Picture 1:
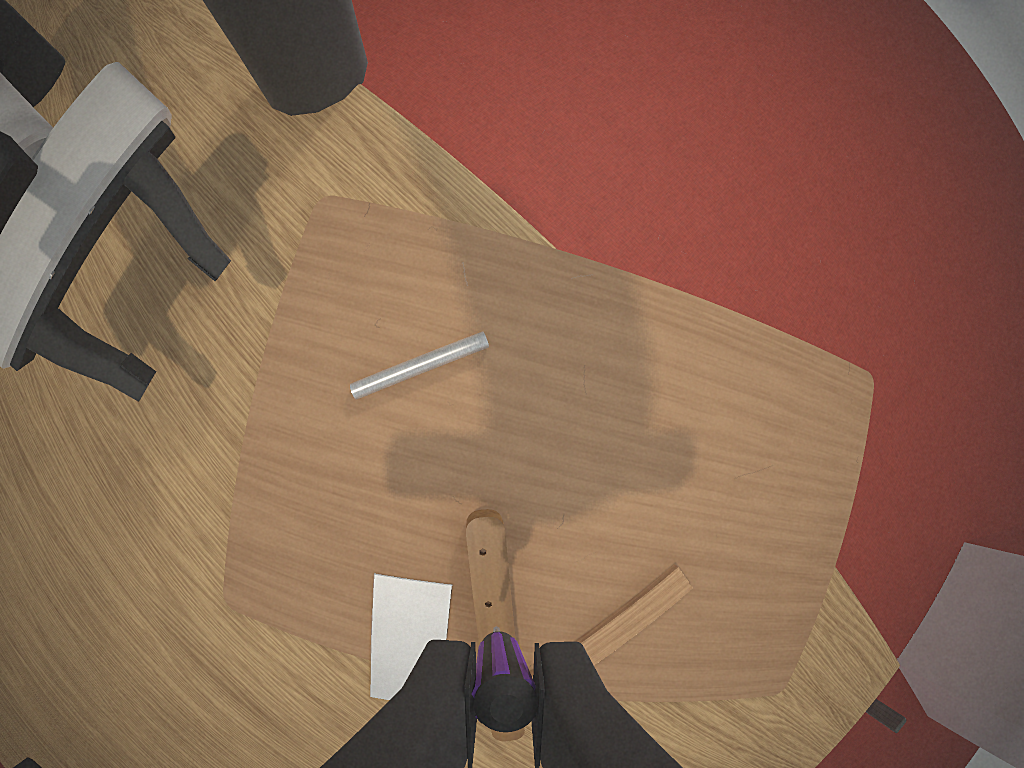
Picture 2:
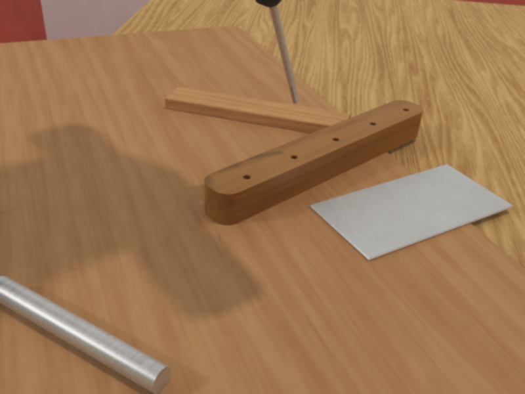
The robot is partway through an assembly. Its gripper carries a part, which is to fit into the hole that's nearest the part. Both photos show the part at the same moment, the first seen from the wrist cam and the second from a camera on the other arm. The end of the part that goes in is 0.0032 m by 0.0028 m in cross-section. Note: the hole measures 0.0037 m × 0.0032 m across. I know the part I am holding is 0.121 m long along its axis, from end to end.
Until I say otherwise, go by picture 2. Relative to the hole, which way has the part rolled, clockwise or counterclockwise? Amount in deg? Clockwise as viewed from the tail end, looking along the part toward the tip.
Hard to tell from this view: probably between 10° clockwise and 29° counterclockwise. A closer look or another angle would help.
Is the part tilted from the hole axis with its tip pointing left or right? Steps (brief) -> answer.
Tip at (295, 101)
30 mm back along its center line: (282, 43)
If it were straight, that would be at (301, 33)
The difference has a component of 18.5 px left
At about 2.49 px/mm, that's 18.5 / 2.49 = 7.4 mm
Its tail end leans asin(7.4 / 30) = 14° that way, so its tip points right
=> Right
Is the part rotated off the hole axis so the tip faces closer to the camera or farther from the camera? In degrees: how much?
16° farther
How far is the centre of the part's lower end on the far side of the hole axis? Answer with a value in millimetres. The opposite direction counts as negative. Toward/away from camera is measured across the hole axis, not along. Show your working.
Picture 2: tip at (295, 101), hole at (294, 156)
Picture 1: tip at (496, 629), hole at (488, 604)
Let g be the gap along the axis, d the offset away from picture 2's camera, and s the offset to the right in picture 2
s ≈ -1.4 mm
In picture 2 it looks 23.9 mm out along the axis: 0.87 g + 0.49 d = 23.9
In picture 1 it looks 2.4 mm across the axis (right is positive): 0.69 d - 0.72 s = 2.4
Solving: g = 26.3 mm, d = 2.0 mm
=> 2.0
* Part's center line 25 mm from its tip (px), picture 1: (497, 637)
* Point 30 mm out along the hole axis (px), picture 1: (491, 633)
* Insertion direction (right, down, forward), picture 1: [-0.09, 0.05, 0.99]
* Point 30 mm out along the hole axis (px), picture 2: (299, 95)
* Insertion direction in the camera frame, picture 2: [-0.05, 0.83, 0.55]
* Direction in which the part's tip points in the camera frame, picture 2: [0.23, 0.65, 0.73]
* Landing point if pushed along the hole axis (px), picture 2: (291, 154)
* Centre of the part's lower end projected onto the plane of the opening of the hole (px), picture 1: (493, 604)
